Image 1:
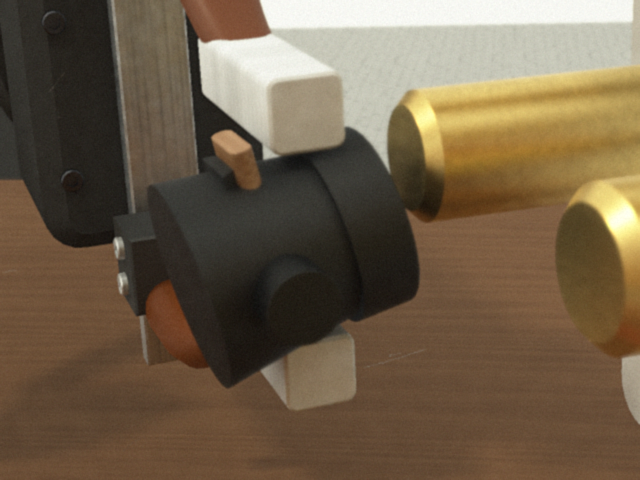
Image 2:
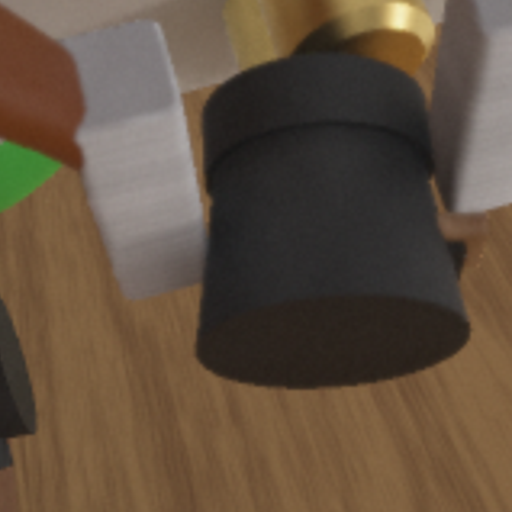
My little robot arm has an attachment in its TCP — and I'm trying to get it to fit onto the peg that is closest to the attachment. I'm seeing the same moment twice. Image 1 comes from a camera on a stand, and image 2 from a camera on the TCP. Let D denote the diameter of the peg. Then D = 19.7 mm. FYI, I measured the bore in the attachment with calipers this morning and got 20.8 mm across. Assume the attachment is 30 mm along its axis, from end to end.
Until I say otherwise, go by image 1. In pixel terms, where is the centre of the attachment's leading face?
(377,213)

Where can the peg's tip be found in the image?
(405,158)

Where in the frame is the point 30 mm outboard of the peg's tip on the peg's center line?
(206,182)

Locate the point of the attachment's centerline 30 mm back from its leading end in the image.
(189,286)

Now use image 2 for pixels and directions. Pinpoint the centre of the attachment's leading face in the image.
(314,113)

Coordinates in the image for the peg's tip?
(365,68)

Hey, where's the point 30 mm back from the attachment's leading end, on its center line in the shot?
(333,344)

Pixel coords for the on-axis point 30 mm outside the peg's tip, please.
(445,276)

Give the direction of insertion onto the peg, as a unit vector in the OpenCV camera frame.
[-0.29, -0.86, 0.43]

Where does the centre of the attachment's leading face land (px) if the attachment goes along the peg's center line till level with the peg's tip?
(303,83)

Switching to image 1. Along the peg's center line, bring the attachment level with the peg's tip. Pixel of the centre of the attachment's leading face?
(405,209)

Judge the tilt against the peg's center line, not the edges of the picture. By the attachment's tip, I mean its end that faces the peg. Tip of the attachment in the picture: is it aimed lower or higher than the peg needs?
higher

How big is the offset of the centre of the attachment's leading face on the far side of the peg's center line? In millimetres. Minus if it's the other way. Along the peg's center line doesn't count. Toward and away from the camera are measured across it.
2.8

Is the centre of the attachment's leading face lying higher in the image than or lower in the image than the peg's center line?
lower

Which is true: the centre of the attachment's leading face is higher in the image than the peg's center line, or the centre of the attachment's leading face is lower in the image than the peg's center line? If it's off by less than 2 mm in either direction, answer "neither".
lower

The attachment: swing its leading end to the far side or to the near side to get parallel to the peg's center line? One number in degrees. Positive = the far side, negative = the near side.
1
